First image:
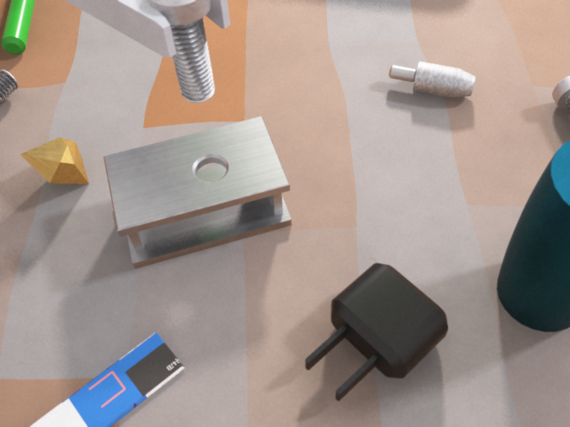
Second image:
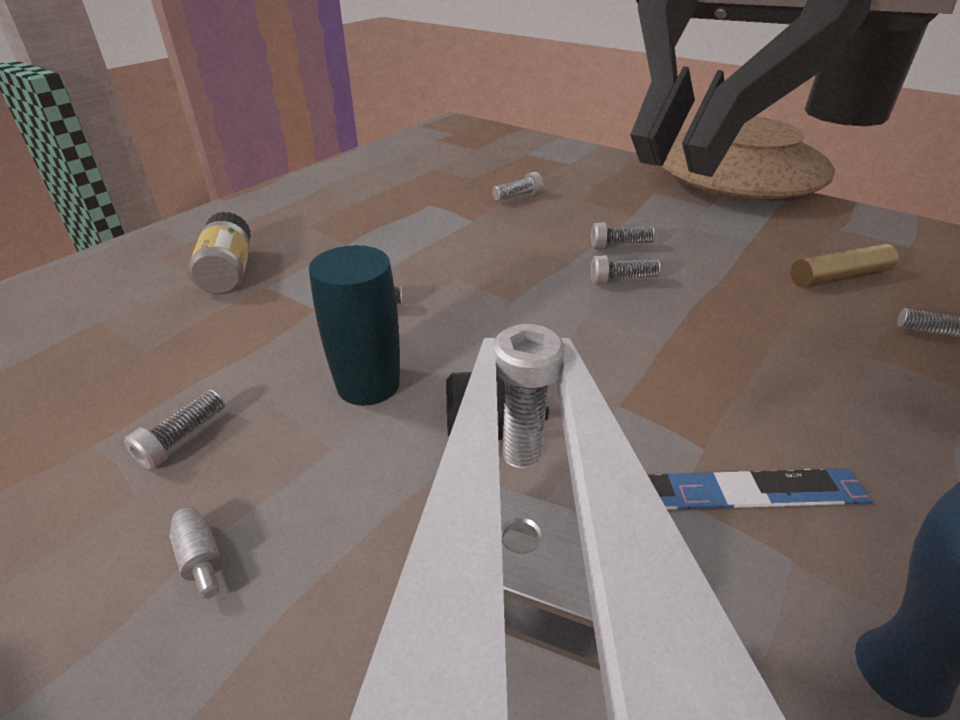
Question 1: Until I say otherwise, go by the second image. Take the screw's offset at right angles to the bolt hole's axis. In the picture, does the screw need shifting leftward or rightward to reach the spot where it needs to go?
It needs shifting rightward.
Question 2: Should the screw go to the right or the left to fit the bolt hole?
It should go to the right.
